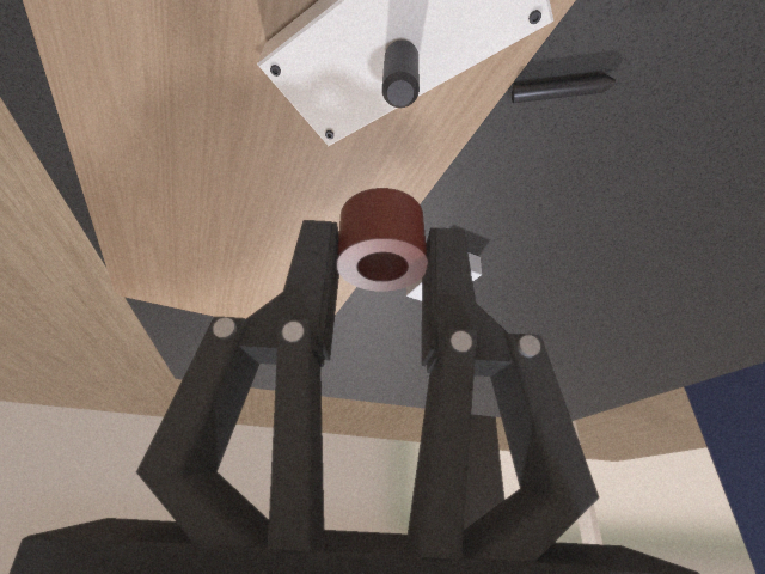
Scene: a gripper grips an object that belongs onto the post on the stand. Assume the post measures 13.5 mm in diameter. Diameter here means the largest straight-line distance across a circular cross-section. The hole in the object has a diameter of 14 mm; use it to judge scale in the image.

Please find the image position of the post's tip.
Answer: [400, 93]

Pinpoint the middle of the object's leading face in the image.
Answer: [381, 218]

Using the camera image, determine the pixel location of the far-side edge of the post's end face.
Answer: [399, 106]

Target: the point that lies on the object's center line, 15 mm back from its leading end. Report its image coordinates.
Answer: [382, 259]

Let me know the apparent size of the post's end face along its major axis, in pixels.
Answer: 27 px

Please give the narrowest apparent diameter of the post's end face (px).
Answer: 26 px

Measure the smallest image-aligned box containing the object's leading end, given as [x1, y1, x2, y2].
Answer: [340, 186, 423, 243]

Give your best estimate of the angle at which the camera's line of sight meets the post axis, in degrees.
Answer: 31 deg

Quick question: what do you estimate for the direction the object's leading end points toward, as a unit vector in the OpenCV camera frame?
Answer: [-0.01, -0.85, 0.53]

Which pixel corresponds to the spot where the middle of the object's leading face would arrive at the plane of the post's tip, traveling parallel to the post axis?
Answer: [388, 108]

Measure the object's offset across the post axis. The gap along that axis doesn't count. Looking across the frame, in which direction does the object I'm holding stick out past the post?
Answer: To the left.

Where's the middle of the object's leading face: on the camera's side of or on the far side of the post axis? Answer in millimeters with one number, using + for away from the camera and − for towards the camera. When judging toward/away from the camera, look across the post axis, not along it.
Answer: 6

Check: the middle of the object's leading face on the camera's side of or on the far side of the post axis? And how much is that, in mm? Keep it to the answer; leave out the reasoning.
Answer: Far side, 6 mm

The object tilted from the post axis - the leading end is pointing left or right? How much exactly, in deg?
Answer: Left, 3 deg

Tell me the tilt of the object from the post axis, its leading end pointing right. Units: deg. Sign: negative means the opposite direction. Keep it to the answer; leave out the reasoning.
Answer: -3

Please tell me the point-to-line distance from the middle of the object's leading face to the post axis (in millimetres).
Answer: 7 mm
